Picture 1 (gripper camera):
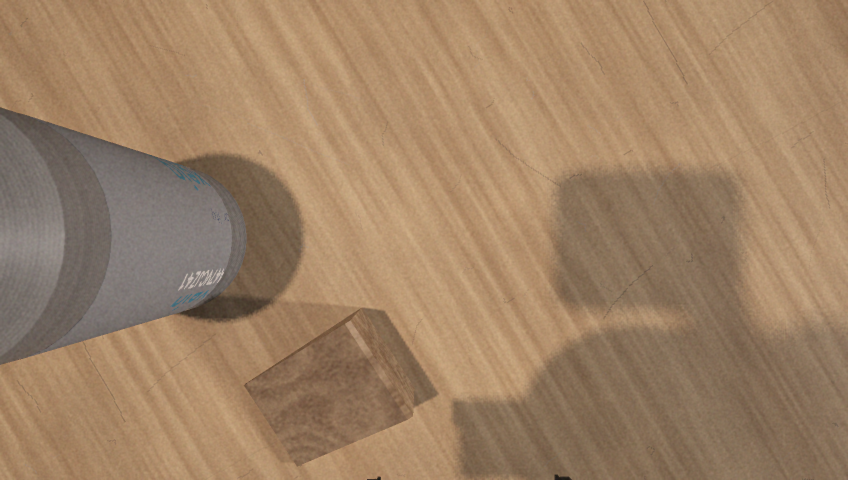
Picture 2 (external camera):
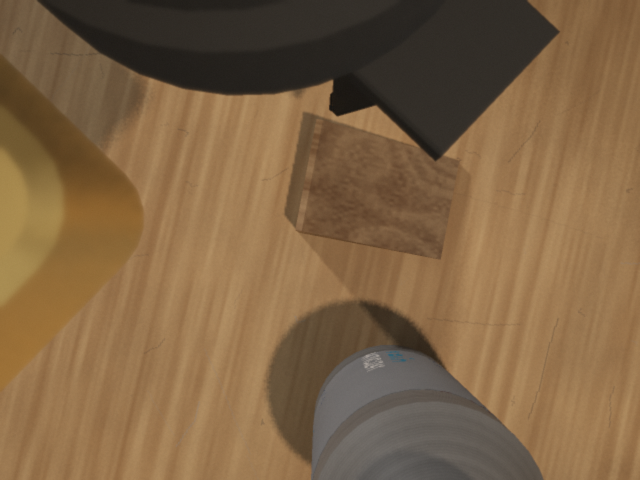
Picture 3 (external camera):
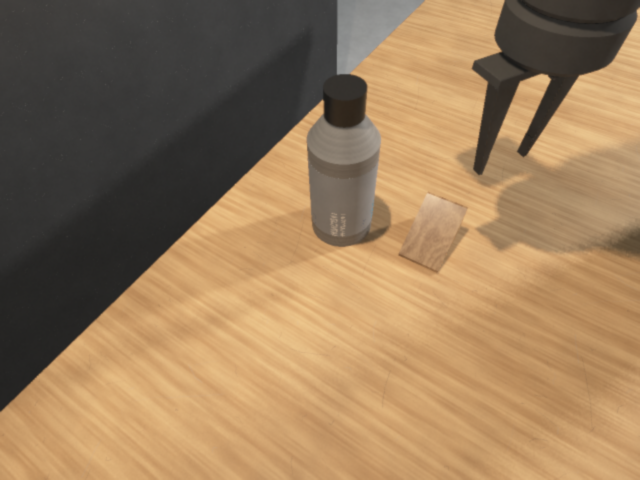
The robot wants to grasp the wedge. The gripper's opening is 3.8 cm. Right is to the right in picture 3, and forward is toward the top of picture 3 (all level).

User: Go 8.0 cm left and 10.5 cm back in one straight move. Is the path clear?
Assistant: Yes.
